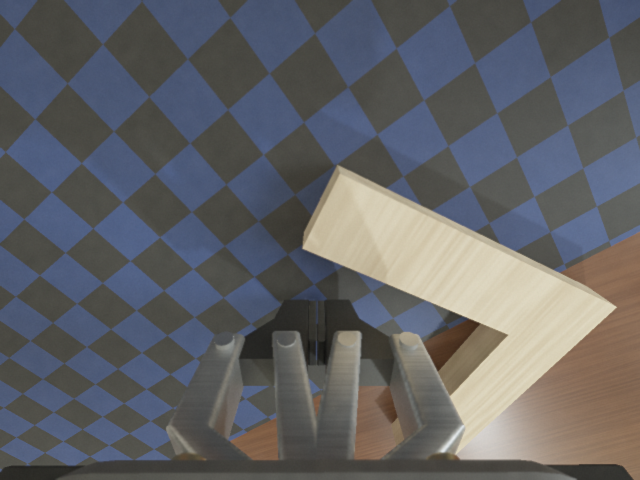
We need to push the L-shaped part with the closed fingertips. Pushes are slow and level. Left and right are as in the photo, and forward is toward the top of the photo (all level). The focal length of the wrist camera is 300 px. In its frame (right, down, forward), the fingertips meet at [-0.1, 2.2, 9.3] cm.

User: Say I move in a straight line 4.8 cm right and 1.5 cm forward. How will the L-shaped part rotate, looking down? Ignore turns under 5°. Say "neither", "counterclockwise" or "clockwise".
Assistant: clockwise
